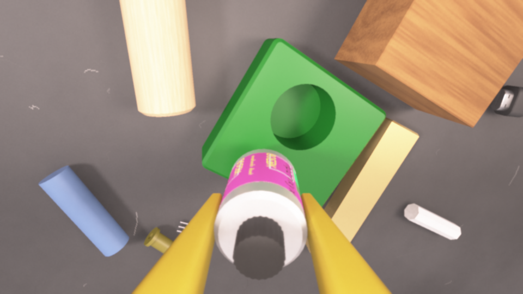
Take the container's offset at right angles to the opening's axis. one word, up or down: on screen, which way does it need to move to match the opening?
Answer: up
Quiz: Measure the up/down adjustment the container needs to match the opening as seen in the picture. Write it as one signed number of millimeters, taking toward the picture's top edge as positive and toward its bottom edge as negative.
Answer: +29 mm
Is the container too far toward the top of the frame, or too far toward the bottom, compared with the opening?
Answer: Too far toward the bottom
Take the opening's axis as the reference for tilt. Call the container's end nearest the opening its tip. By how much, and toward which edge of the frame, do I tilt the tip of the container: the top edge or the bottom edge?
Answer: 2° toward the top edge
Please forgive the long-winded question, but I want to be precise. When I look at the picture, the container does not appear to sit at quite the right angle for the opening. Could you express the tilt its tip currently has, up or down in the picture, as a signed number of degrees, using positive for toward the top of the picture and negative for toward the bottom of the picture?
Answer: -2°
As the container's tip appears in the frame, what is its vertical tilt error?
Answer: Tip tilted down
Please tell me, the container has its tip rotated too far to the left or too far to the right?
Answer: Too far to the right.
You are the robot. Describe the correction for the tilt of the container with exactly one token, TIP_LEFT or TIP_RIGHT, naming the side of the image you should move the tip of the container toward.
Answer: TIP_LEFT
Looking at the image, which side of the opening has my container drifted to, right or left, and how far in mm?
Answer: Left, 25 mm
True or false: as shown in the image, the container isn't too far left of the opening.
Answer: False
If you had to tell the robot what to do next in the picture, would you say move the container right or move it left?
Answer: I'd say move it right.
